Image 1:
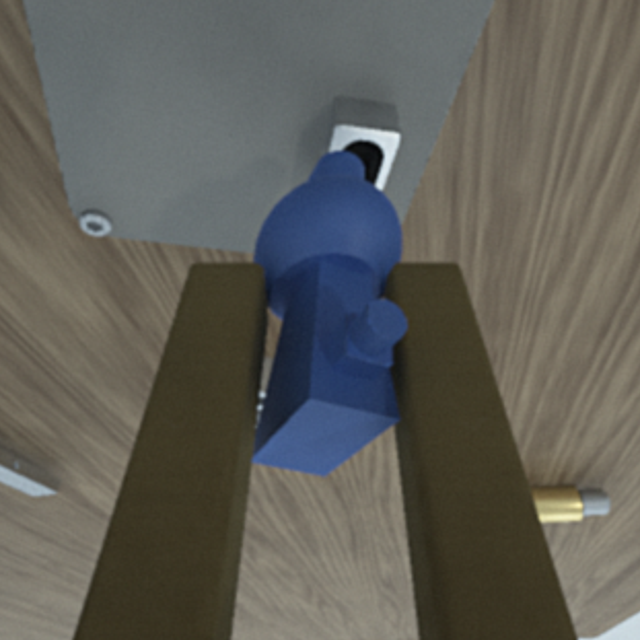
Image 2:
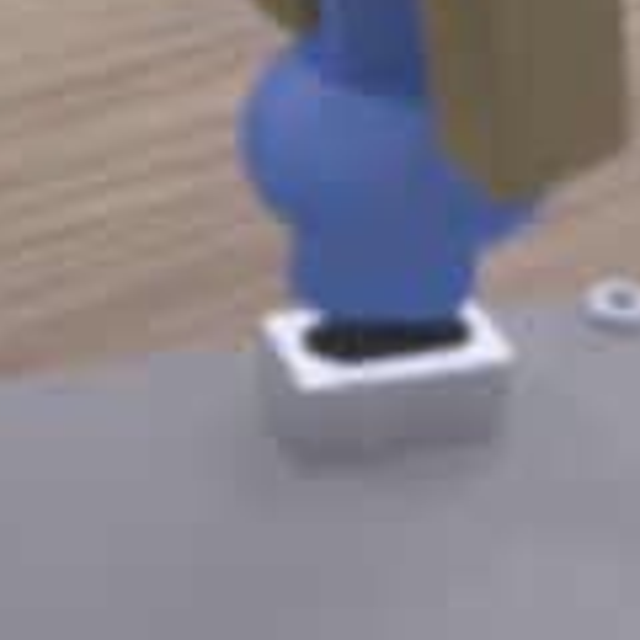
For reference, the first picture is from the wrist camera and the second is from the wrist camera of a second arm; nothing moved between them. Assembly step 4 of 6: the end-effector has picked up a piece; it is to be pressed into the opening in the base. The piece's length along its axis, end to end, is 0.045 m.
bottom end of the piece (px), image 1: [329, 185]
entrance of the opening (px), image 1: [356, 175]
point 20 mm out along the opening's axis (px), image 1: [362, 257]
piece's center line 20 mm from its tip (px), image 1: [325, 279]
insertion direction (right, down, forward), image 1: [-0.01, -0.79, 0.62]
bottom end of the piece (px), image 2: [378, 294]
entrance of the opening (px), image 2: [388, 335]
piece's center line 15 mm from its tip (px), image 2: [401, 143]
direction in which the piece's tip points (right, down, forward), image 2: [-0.12, 0.85, 0.51]
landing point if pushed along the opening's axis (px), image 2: [368, 380]
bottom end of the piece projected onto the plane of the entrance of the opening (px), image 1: [328, 151]

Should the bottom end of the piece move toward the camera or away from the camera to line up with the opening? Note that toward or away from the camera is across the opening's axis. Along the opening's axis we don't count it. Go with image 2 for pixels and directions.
away

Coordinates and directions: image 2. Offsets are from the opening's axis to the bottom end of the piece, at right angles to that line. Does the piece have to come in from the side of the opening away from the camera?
No

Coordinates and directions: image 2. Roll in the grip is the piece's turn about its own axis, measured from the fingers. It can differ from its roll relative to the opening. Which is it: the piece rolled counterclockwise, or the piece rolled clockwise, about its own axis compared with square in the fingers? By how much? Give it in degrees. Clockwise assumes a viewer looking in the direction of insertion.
clockwise, 24°

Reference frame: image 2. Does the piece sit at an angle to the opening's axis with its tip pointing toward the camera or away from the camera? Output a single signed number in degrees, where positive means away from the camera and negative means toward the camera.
2

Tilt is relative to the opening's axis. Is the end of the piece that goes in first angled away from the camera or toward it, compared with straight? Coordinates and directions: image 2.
away

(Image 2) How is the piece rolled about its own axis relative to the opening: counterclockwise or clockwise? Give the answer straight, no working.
clockwise

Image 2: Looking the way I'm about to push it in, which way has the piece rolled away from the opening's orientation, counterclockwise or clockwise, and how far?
Clockwise, 13°.
